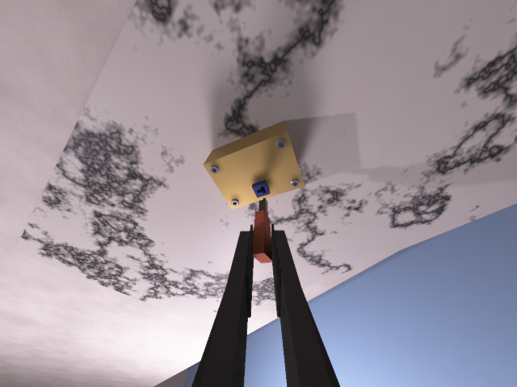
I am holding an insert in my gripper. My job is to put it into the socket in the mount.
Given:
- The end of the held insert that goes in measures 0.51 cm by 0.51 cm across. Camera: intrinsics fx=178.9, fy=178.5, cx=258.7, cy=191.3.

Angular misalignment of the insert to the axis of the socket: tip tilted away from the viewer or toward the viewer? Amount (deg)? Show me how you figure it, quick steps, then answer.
If it were straight, the insert would be seen about 37° from end-on
It's seen about 54° from end-on
Its back end leans 54 - 37 = 17° away from the viewer, so its tip points toward the viewer
=> 17° toward
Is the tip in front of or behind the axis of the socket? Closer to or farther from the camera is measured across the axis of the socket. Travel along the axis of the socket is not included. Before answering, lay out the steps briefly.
Tip at (262, 200), socket at (261, 190)
Gap along the axis ≈ 5.9 mm
Pushed straight in, it lands at (262, 195)
Its miss has a component of 4.7 px away from the viewer
Scale that way ≈ 1.2 px/mm
Offset = 4.7 / 1.2 = 3.9 mm
=> behind
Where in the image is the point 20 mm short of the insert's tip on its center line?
(262, 227)
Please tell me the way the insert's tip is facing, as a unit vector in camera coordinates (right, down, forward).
[0.02, -0.78, 0.63]
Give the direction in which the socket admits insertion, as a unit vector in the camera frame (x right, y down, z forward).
[0.01, -0.57, 0.82]
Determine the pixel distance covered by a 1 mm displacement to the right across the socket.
1.5
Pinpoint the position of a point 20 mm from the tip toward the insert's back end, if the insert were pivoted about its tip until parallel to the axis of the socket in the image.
(263, 221)
